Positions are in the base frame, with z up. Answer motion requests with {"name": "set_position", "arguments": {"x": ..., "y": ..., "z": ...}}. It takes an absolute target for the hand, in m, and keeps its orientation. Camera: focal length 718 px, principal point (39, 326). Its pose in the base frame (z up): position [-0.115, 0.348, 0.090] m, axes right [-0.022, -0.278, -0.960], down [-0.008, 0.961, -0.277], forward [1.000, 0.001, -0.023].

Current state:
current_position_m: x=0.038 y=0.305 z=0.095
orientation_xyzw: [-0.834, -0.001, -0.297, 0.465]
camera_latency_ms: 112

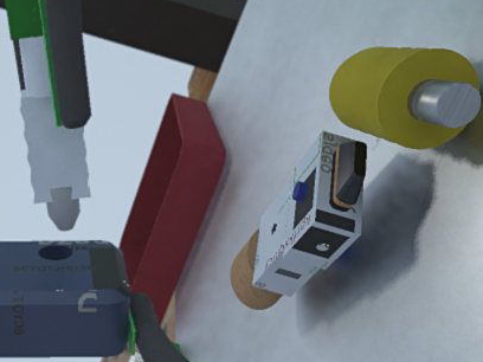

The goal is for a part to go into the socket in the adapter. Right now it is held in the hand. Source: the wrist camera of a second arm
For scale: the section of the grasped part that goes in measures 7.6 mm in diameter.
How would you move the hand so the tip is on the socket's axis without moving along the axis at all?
{"name": "set_position", "arguments": {"x": 0.038, "y": 0.305, "z": 0.097}}

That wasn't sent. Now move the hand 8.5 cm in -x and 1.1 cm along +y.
{"name": "set_position", "arguments": {"x": -0.047, "y": 0.316, "z": 0.095}}
